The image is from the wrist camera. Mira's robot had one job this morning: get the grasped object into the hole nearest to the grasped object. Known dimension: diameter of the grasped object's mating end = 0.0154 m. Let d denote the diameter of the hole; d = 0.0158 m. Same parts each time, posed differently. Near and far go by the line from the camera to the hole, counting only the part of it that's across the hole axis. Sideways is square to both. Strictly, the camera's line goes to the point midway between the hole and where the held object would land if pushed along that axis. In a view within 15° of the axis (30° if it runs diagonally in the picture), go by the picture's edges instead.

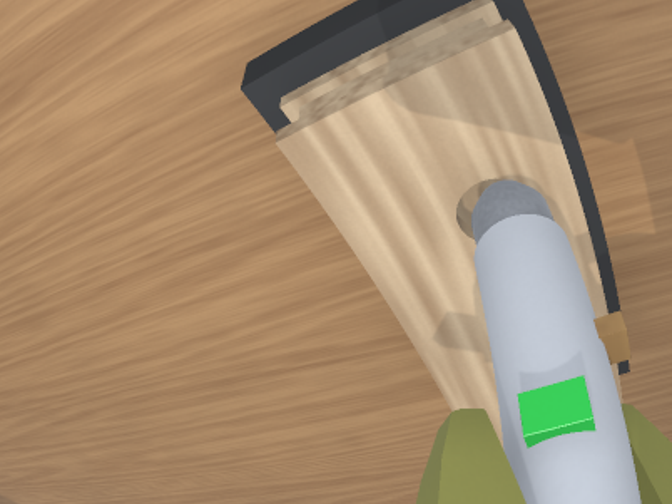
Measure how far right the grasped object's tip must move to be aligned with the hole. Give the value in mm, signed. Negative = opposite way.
-3
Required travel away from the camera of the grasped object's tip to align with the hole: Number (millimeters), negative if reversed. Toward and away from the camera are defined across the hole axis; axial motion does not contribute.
4
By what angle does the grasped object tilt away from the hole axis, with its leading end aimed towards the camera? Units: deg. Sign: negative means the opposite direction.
0
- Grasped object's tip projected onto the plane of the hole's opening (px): (501, 193)

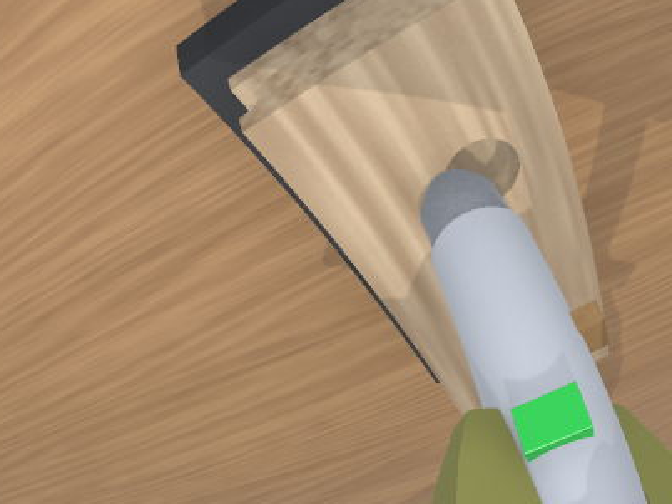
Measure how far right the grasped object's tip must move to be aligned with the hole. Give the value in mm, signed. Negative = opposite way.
7
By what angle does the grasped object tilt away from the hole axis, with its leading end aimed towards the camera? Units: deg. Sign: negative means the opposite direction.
-2
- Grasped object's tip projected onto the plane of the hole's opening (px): (451, 191)

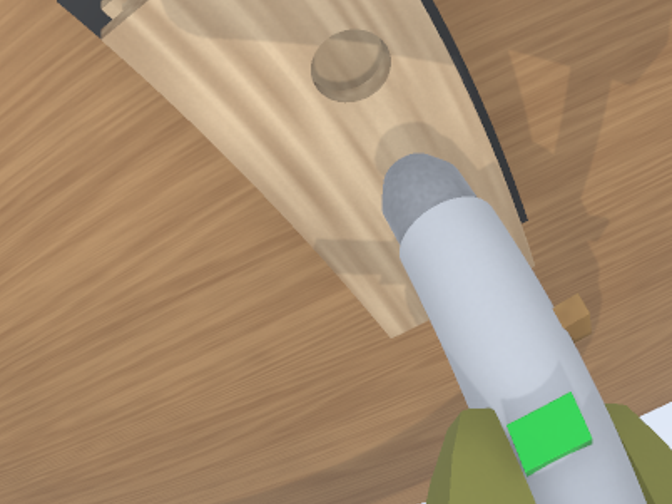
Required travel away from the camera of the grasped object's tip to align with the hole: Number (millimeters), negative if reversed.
-12
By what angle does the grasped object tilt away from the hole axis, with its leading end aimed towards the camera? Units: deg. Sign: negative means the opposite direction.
4
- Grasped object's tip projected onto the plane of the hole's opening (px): (373, 114)

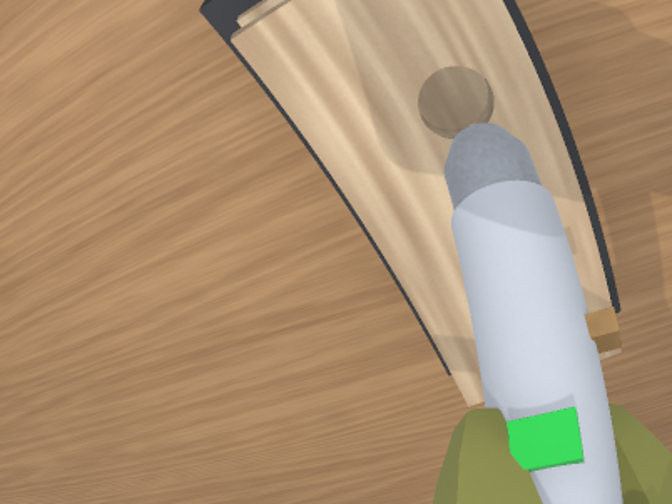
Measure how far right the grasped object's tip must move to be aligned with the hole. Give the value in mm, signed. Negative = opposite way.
0
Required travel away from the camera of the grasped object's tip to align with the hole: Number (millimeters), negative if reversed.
0
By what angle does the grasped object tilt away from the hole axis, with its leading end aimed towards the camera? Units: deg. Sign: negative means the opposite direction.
21
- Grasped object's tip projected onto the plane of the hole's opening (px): (456, 102)

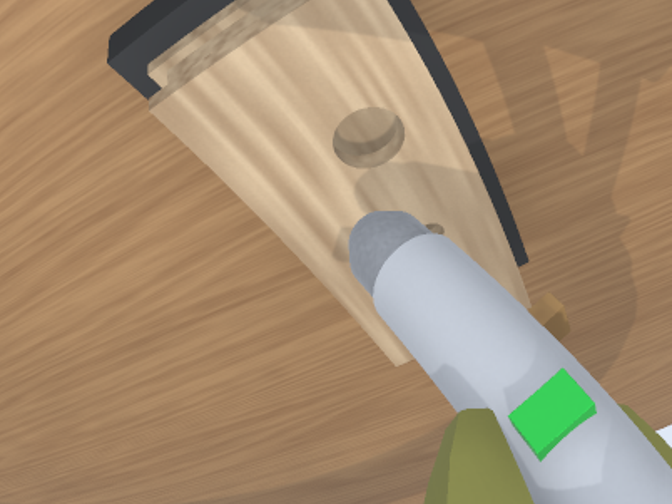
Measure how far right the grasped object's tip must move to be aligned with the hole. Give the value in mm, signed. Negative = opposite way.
7
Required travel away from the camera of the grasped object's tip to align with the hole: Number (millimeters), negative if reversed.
-2
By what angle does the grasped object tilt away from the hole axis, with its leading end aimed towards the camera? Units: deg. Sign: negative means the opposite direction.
-7
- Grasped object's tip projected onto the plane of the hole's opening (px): (343, 157)

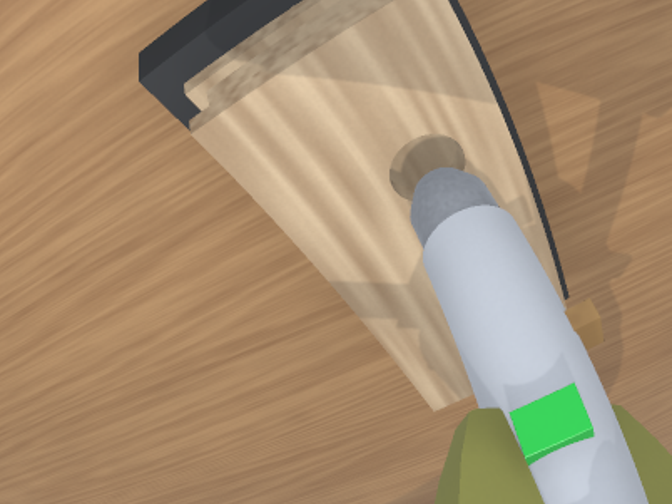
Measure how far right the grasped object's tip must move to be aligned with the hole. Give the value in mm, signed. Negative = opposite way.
0
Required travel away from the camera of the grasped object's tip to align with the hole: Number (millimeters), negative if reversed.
0
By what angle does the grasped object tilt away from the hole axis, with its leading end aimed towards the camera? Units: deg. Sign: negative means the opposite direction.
0
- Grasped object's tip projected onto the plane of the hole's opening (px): (428, 169)

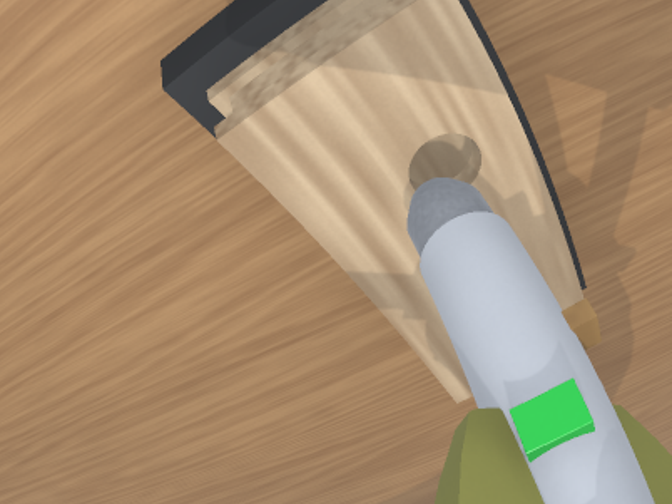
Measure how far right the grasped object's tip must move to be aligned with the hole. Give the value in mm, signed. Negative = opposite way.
5
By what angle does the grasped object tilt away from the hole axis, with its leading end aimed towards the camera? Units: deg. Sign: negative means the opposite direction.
-2
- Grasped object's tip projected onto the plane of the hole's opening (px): (420, 173)

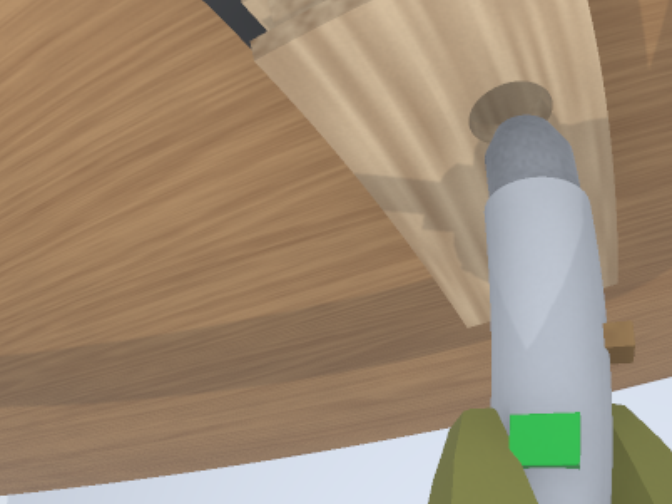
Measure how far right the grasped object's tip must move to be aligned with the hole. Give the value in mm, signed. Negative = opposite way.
-1
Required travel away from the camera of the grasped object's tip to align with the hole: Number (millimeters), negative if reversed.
-2
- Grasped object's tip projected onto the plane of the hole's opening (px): (518, 120)
